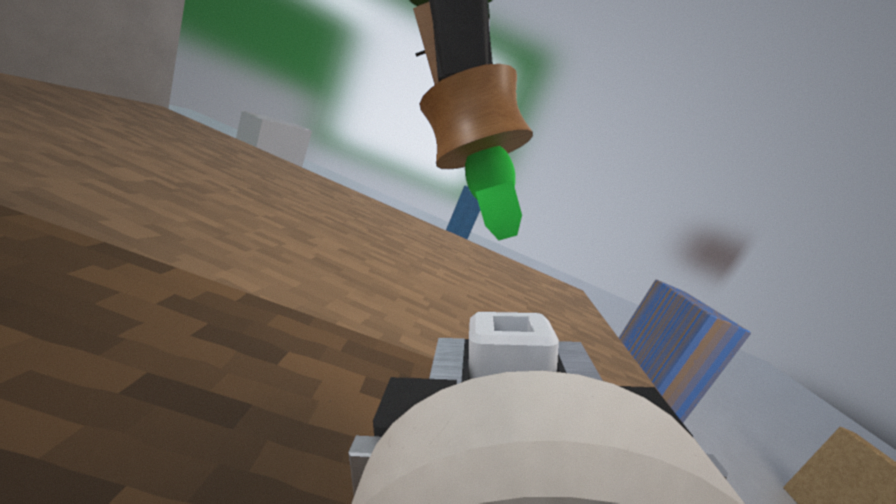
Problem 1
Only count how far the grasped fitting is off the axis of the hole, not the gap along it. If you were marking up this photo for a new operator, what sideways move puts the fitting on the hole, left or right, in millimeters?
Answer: Right, 2.7 mm
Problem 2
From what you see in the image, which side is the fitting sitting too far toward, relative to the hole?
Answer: The left
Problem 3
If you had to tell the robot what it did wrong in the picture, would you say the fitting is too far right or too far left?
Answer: I'd say it's too far left.
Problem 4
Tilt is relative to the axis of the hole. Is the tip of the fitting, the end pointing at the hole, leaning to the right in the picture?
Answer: Yes
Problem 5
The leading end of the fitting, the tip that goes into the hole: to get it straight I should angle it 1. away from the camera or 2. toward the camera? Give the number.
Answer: 1
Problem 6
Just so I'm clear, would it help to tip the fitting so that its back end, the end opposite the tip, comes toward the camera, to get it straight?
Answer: Yes
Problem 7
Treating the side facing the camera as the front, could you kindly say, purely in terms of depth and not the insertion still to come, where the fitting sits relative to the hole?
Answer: Behind it
